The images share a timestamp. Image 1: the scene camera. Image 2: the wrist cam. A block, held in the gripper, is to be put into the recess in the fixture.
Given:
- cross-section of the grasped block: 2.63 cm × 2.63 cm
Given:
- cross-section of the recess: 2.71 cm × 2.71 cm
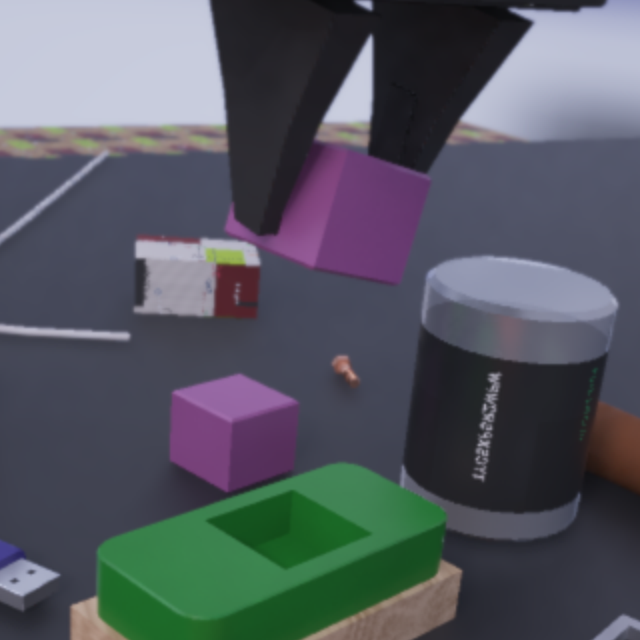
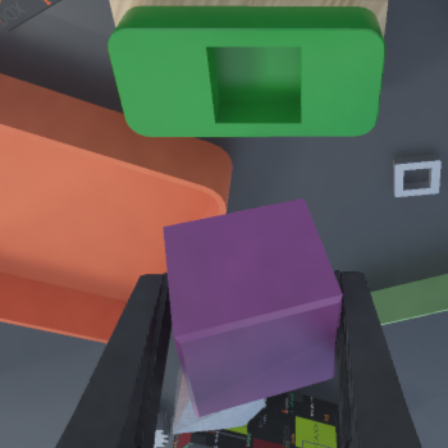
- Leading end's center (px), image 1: (312, 261)
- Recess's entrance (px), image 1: (289, 527)
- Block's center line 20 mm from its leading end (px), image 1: (340, 165)
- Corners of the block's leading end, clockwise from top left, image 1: (229, 235), (311, 253), (393, 285), (312, 270)
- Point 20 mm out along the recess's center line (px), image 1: (296, 447)
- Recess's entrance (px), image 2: (256, 87)
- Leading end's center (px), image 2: (239, 253)
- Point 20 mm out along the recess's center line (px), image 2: (252, 128)
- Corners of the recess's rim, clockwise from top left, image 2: (205, 46), (302, 46), (301, 123), (215, 123)
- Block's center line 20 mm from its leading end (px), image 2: (261, 344)
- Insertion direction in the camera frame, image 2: [-0.02, -0.61, 0.79]
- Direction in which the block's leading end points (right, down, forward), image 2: [-0.28, -0.60, 0.75]
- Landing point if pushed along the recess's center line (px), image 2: (256, 86)
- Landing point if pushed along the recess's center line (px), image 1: (289, 526)

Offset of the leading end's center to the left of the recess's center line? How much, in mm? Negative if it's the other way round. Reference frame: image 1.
0.0

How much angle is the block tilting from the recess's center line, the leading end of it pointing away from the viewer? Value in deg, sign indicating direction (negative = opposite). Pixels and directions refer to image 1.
-10

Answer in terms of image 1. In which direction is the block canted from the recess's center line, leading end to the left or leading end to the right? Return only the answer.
Left

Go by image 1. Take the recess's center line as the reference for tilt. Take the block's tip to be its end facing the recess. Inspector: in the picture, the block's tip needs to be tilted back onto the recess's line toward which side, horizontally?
Right
